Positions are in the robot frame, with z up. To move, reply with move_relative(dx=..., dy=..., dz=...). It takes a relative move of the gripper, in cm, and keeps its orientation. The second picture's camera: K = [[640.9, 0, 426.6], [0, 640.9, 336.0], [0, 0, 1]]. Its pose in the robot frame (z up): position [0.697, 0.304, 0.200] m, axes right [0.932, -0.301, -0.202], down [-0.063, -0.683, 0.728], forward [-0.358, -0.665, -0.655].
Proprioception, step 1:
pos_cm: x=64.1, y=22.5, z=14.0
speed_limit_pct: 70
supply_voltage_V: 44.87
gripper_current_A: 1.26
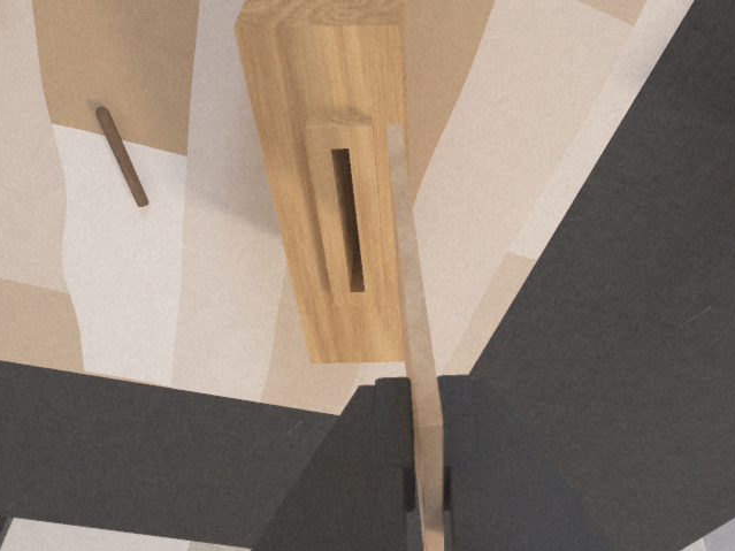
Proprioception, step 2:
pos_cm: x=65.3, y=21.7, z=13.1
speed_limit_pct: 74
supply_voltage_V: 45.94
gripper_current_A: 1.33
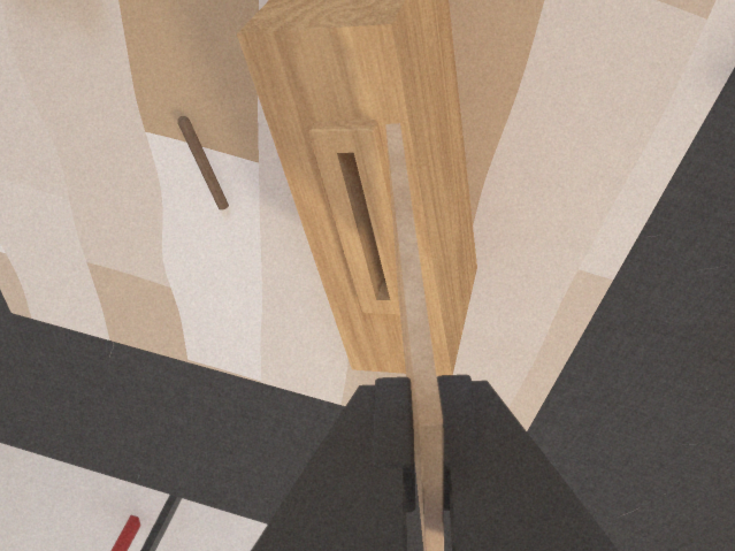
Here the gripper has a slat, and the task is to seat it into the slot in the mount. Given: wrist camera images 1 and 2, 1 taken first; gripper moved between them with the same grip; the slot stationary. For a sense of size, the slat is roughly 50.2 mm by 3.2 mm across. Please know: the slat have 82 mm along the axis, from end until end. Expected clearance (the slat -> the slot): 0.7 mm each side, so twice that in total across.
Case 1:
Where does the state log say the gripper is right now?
x=65.3, y=21.7, z=13.1

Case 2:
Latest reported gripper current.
1.33 A

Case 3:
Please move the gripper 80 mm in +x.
move_relative(dx=8.0, dy=0.0, dz=0.0)
